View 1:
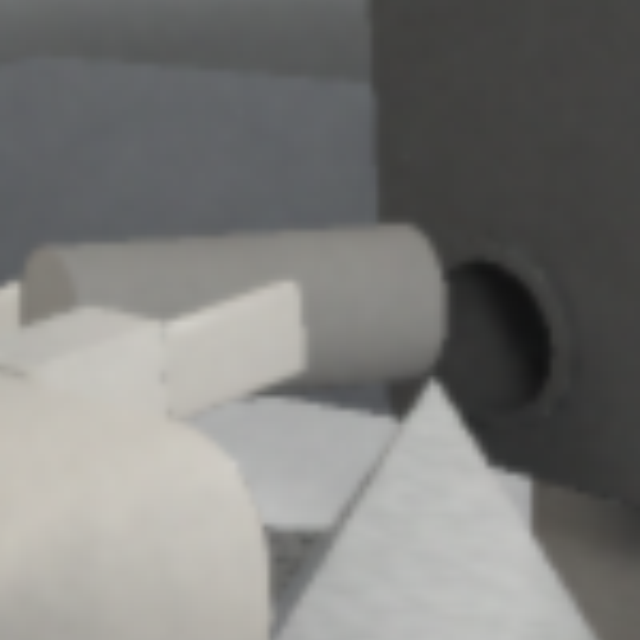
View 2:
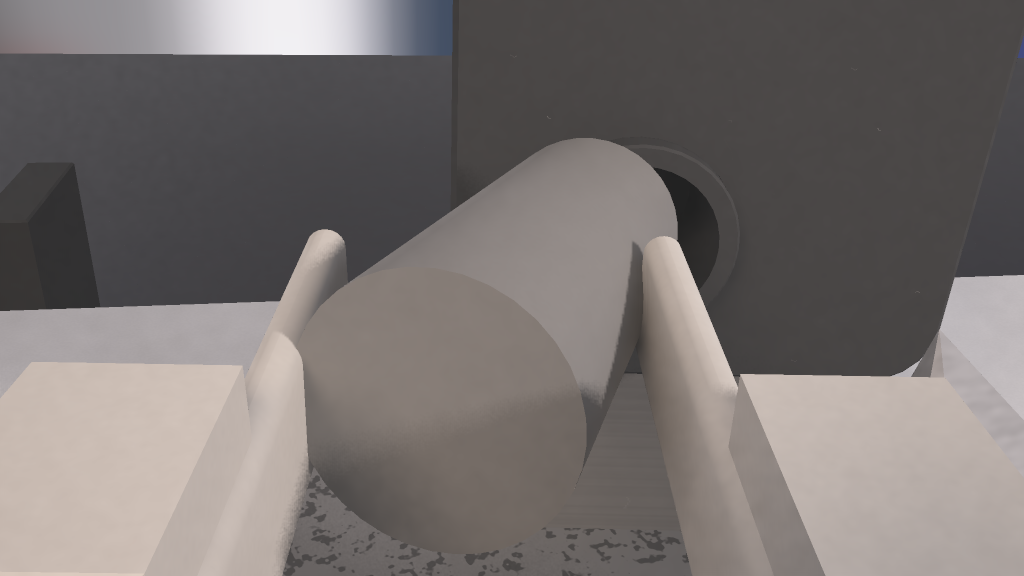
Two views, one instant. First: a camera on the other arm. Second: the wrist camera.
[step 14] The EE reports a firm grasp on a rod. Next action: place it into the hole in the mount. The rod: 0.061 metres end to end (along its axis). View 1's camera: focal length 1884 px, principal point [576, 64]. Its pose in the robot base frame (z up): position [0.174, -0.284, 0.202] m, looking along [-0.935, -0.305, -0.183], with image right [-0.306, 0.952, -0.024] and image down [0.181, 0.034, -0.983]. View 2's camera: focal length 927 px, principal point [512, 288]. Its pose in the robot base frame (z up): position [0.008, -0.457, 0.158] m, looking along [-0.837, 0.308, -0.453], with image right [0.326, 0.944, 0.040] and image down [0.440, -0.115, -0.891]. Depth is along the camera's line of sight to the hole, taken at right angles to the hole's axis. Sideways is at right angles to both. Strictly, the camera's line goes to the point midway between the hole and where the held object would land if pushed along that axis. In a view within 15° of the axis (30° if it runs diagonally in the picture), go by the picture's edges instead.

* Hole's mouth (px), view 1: [489, 336]
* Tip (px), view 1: [404, 301]
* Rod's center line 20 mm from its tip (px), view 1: [296, 311]
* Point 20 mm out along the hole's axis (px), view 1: [411, 370]
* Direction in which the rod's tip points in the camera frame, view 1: [0.80, 0.00, 0.60]
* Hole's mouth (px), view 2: [634, 246]
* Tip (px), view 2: [586, 228]
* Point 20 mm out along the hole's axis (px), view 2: [652, 307]
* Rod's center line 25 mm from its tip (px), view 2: [542, 282]
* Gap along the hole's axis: 11 mm
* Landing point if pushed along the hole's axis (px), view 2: [580, 199]
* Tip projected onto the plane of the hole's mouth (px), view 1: [447, 284]
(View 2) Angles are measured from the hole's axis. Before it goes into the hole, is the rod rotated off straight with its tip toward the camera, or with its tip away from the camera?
It's rotated with its tip away from the camera.
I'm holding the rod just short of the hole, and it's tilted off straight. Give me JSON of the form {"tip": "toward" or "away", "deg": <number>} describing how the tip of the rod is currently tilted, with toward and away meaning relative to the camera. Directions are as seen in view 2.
{"tip": "away", "deg": 12}
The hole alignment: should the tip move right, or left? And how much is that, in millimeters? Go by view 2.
Right, 6 mm
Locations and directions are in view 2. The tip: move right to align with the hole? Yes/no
Yes
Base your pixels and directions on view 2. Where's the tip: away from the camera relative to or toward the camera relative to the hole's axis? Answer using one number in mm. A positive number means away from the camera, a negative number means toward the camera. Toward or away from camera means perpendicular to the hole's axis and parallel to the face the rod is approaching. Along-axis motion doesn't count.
-10
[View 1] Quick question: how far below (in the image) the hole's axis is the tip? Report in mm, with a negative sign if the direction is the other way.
-11
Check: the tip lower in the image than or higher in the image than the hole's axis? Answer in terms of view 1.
Higher
